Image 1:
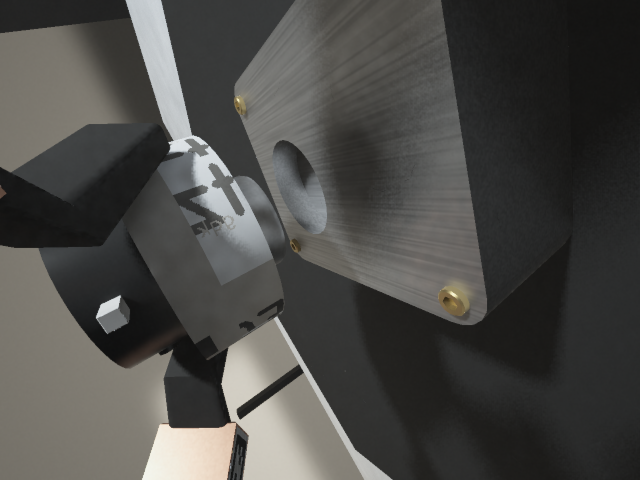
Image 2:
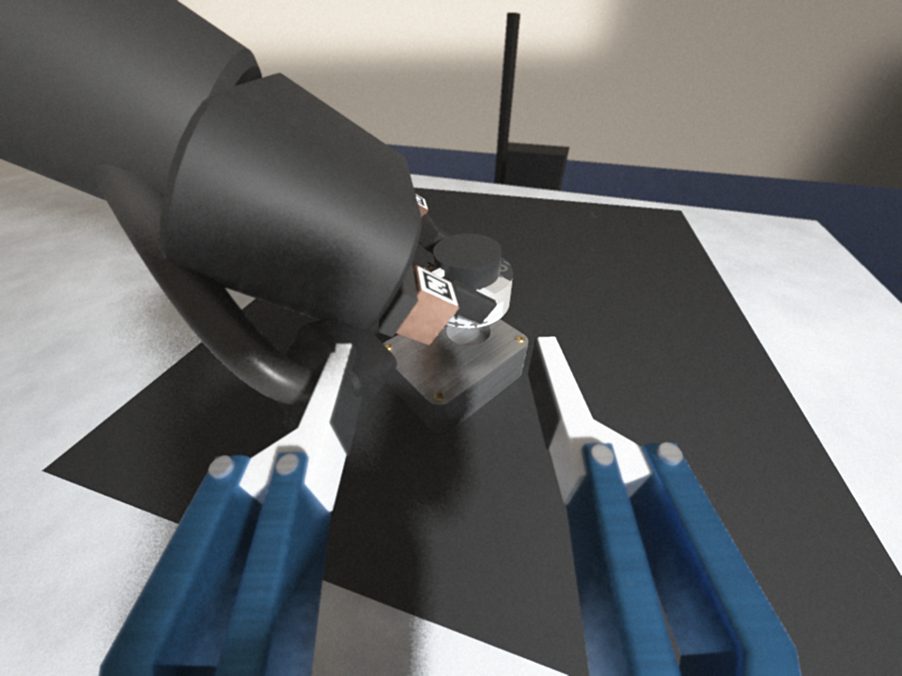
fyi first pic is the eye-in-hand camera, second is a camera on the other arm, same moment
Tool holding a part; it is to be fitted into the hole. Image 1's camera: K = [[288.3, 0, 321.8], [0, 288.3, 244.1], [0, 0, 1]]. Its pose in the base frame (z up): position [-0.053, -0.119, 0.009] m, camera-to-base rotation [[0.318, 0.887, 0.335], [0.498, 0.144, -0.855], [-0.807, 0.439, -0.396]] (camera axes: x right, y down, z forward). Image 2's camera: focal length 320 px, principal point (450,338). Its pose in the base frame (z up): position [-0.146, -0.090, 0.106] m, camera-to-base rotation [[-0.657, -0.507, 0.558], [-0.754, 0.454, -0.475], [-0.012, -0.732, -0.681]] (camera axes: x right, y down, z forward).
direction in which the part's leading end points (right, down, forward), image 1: [0.79, -0.44, 0.43]
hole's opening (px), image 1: (297,189)

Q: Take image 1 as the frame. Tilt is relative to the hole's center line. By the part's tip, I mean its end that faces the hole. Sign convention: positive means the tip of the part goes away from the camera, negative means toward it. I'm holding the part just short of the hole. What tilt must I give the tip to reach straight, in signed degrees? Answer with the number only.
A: -2.3

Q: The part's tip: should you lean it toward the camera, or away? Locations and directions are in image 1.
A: toward
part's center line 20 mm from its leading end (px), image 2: (467,282)
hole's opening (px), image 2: (468,330)

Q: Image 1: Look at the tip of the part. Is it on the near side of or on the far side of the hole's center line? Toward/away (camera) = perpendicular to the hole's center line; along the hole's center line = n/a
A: far side

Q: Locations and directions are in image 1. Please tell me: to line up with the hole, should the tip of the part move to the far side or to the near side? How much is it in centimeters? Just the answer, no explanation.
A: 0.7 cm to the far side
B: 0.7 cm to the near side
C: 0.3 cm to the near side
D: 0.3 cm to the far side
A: C
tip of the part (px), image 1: (261,219)
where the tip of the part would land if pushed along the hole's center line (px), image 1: (299,202)
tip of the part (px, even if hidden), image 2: (467,310)
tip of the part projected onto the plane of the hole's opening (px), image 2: (466,325)
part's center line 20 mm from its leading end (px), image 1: (188,252)

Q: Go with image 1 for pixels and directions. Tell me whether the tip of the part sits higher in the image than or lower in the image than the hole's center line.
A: lower

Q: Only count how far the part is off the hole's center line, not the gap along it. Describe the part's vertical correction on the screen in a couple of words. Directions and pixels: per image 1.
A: Move it up

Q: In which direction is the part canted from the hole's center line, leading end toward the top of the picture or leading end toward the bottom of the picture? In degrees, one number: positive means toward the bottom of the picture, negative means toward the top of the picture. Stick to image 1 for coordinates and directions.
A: 0.1

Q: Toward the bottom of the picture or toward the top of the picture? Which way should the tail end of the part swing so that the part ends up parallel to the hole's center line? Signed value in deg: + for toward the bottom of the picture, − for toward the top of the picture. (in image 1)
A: 0.1
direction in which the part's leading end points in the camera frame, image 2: [0.04, 0.71, 0.70]

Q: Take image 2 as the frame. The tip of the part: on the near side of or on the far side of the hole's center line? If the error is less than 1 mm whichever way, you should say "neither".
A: far side

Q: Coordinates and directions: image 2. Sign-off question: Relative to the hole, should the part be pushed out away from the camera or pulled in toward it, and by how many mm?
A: In toward the camera, 4 mm
